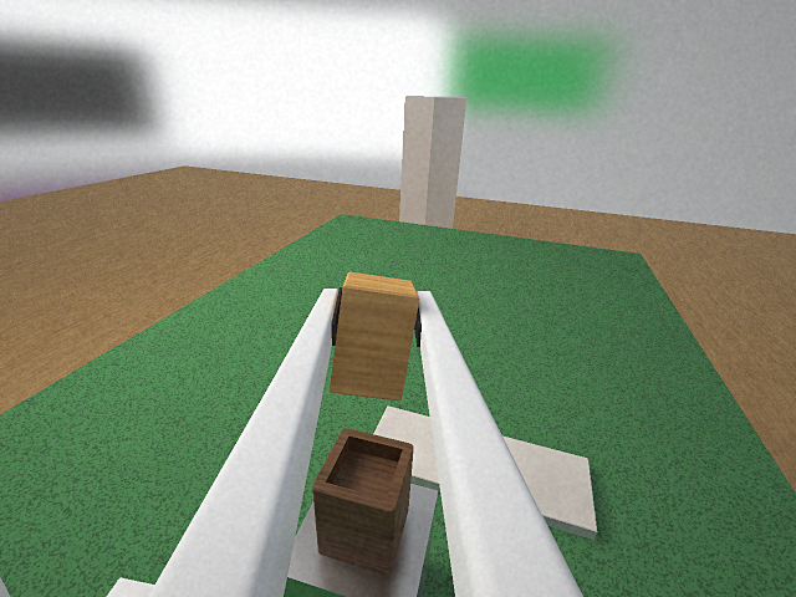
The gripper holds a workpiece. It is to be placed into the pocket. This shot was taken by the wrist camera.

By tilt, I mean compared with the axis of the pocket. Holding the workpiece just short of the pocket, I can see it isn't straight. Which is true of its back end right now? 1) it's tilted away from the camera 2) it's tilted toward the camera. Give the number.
1

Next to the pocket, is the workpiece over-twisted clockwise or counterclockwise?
counterclockwise

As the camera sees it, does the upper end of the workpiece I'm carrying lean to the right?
Yes
